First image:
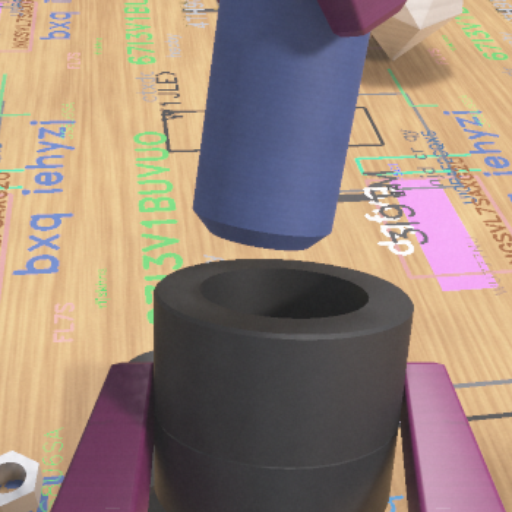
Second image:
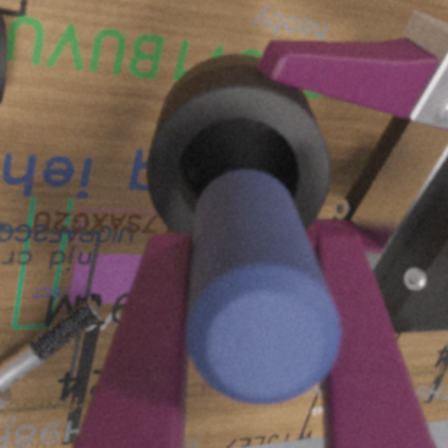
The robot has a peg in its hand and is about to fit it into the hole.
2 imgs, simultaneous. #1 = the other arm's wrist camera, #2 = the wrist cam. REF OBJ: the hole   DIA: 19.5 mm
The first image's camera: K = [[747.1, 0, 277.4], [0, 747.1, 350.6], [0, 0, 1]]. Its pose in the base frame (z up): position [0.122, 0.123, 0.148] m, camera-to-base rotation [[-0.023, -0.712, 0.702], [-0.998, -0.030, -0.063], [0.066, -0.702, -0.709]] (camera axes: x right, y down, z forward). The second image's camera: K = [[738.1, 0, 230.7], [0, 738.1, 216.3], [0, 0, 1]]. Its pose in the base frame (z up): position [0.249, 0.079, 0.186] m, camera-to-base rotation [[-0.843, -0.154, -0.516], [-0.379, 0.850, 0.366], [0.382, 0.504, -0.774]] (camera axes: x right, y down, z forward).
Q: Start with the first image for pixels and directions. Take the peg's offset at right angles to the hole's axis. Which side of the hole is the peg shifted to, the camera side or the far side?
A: The camera side, 2.3 mm.

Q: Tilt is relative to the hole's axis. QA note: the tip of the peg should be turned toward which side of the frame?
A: Right

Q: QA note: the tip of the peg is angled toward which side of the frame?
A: Left

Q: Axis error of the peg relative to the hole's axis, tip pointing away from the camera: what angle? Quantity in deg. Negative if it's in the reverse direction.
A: -2
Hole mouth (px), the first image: (284, 290)
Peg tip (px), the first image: (259, 237)
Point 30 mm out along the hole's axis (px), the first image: (302, 4)
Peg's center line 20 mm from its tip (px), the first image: (291, 41)
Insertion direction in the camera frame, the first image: [-0.06, 0.93, 0.36]
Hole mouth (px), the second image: (238, 176)
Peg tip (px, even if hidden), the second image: (244, 214)
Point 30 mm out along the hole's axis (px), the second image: (244, 260)
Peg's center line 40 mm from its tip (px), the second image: (262, 325)
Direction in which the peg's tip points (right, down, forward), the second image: [-0.03, -0.29, 0.96]
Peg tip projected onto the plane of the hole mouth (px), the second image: (243, 198)
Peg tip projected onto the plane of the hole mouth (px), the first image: (256, 295)
